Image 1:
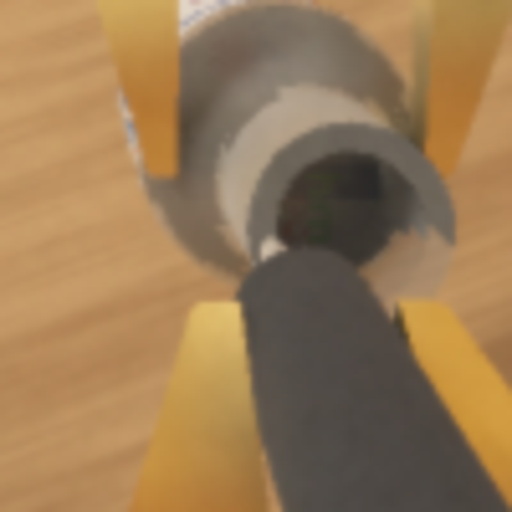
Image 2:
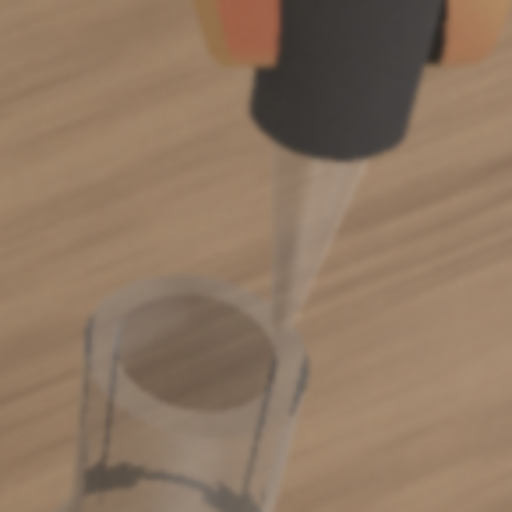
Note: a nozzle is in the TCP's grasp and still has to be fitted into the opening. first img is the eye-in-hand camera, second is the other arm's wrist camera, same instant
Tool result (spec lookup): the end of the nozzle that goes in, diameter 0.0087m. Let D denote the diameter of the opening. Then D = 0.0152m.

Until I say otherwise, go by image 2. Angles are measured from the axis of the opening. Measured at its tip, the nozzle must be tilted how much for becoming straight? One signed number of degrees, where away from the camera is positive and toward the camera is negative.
+3°

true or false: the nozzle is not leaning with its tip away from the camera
true

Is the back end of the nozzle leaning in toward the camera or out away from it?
away

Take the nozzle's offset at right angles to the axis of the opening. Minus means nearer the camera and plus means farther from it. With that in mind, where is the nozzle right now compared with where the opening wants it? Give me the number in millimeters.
+4.1 mm

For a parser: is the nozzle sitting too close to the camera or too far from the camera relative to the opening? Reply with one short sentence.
It is too far from the camera.

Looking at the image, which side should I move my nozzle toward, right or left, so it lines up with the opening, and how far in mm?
Left, 7.4 mm

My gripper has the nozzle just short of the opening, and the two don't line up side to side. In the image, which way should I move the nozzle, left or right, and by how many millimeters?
Left, 7.4 mm
